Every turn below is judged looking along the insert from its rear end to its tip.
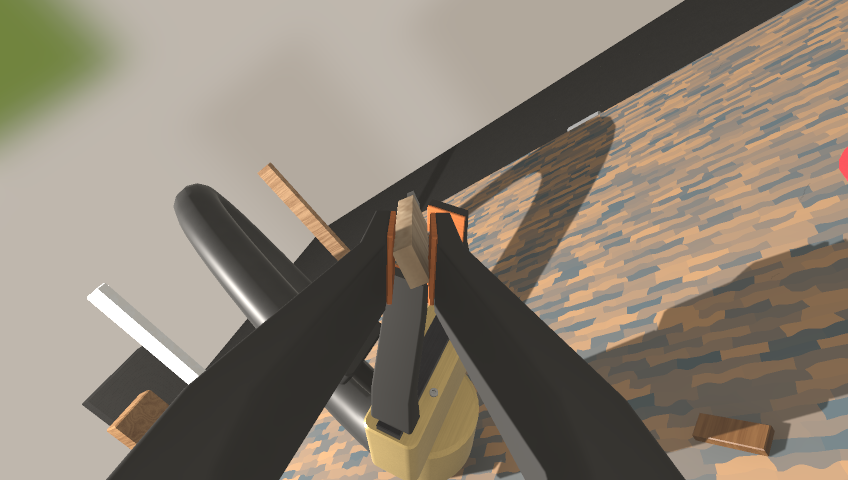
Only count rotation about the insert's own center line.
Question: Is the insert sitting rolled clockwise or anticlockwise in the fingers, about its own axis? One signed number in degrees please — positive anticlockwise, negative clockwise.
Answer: +26
